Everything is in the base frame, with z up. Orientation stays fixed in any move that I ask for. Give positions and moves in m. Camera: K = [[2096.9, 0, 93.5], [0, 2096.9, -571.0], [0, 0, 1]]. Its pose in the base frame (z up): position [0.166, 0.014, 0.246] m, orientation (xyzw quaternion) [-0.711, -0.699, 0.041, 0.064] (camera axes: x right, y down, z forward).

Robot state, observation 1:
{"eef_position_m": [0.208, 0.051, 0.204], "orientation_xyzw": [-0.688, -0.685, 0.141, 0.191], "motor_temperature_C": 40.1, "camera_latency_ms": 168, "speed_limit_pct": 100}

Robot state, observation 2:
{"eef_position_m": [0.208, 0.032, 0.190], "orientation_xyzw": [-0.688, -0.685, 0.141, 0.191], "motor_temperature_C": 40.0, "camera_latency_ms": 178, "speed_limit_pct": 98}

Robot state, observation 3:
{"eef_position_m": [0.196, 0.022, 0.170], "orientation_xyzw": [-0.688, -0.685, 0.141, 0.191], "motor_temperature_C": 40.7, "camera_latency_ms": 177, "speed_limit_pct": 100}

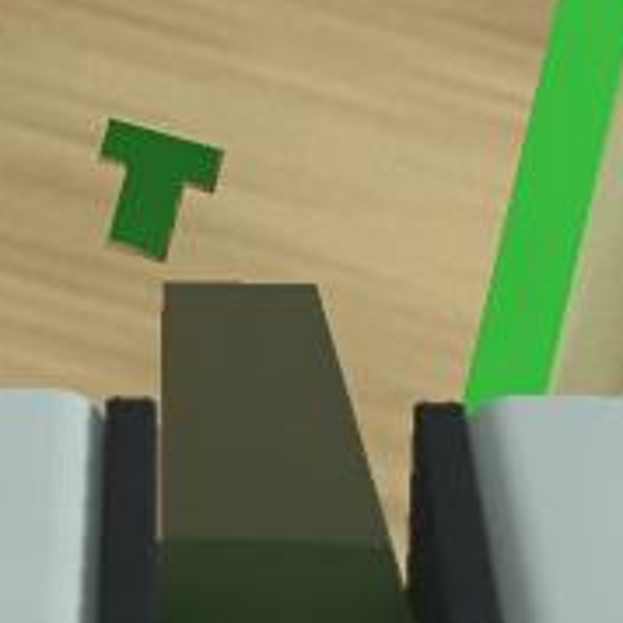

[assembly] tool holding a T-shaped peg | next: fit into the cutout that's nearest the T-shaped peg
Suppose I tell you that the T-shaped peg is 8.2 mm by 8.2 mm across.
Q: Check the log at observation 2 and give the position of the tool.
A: [0.208, 0.032, 0.190]

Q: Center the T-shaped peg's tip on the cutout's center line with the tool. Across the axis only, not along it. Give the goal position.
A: [0.198, 0.020, 0.170]

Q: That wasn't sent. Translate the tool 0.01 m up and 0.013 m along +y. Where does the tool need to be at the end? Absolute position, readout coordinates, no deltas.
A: [0.196, 0.035, 0.180]

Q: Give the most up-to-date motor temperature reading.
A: 40.7 C
